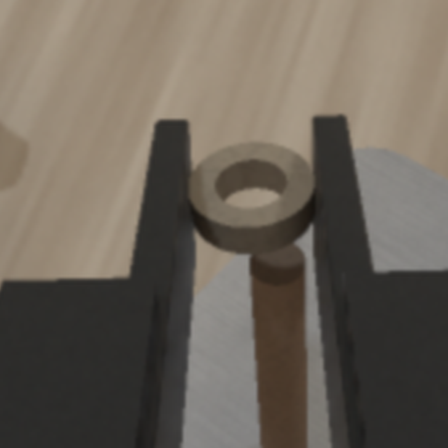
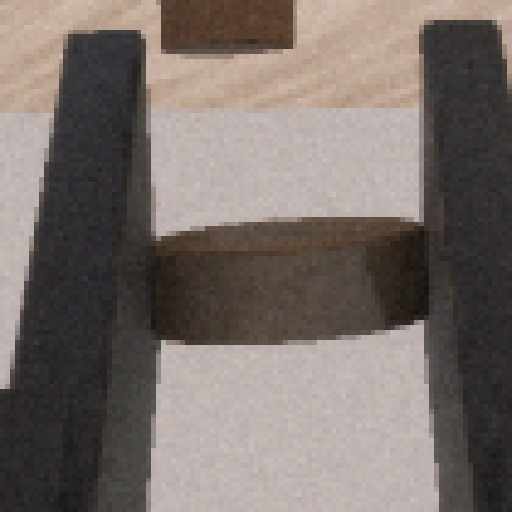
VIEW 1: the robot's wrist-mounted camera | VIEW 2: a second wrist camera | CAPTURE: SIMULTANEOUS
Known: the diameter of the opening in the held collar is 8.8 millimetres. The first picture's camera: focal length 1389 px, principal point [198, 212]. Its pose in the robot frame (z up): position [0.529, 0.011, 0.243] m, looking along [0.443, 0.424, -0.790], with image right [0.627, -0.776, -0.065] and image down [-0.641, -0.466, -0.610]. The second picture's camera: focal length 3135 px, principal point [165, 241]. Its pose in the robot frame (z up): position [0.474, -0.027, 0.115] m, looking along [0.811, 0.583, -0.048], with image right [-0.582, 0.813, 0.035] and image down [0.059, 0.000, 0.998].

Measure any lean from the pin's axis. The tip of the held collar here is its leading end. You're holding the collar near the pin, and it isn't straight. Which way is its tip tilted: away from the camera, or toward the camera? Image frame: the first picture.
toward
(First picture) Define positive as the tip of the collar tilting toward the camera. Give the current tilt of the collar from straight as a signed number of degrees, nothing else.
9
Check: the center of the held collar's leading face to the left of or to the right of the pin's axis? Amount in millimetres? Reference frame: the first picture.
left, 2.7 mm
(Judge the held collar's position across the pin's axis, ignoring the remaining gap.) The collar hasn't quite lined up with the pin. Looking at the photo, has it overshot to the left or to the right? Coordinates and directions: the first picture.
It has overshot to the left.
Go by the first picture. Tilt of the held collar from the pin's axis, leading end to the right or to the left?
right
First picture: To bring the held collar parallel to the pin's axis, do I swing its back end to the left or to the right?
right
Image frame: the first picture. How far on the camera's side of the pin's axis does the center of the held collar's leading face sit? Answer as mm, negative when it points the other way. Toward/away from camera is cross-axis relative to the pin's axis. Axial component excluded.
-0.4
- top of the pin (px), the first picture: [277, 262]
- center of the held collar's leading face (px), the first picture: [253, 212]
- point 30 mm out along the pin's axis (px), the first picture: [272, 107]
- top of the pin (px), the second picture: [228, 48]
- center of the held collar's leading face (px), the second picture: [285, 233]
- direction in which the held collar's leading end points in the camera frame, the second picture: [-0.08, -0.99, -0.11]
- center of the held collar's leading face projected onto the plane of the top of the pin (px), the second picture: [278, 47]
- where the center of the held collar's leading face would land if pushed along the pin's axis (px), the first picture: [256, 260]
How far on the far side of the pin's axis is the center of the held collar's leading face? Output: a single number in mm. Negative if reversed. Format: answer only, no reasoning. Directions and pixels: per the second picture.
0.4
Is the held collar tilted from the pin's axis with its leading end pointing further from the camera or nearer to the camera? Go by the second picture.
nearer
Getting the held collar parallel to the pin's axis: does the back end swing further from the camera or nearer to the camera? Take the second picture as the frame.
nearer
